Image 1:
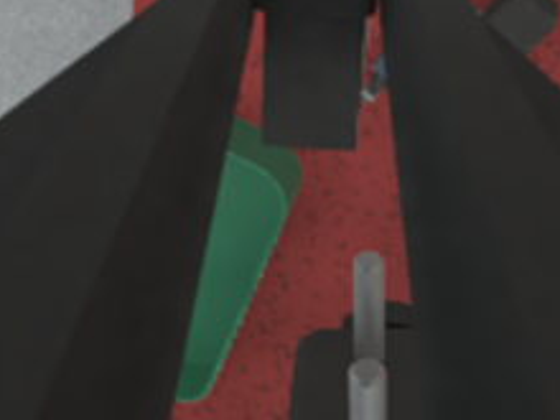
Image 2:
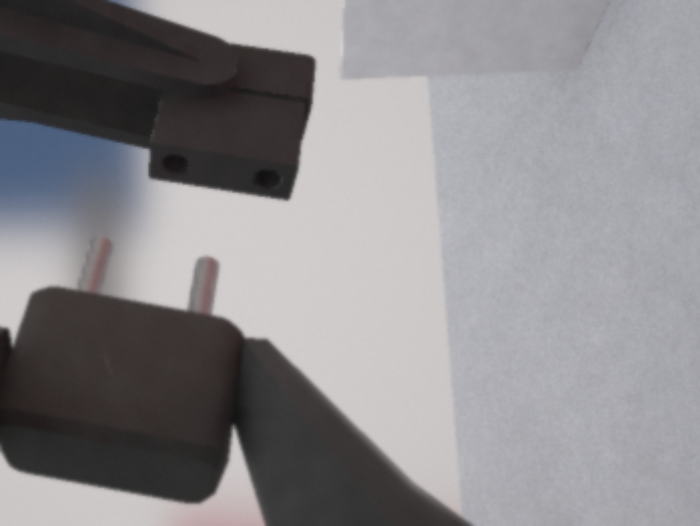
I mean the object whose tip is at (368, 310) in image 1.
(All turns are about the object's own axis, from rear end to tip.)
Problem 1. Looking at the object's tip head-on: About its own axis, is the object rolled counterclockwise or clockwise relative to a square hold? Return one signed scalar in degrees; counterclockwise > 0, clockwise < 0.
0
